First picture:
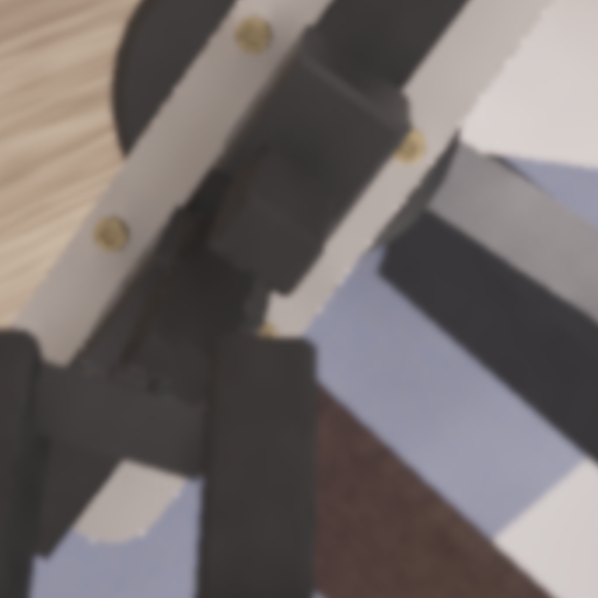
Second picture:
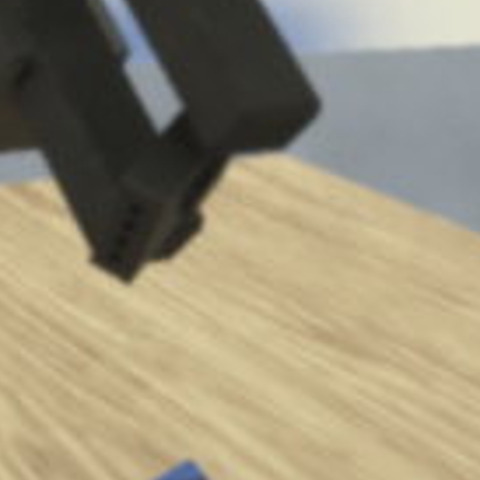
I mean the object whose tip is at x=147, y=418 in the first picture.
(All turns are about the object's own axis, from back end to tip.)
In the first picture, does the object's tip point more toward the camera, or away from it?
away
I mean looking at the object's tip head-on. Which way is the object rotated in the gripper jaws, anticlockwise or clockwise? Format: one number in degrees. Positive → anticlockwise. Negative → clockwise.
15
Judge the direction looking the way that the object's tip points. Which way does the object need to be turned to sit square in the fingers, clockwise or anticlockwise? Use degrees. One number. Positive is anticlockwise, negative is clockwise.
15
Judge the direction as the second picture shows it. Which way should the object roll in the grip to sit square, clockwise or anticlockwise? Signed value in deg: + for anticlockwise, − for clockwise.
-15
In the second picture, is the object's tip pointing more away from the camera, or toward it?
toward
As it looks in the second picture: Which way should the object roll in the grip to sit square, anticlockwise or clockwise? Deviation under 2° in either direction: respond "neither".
clockwise
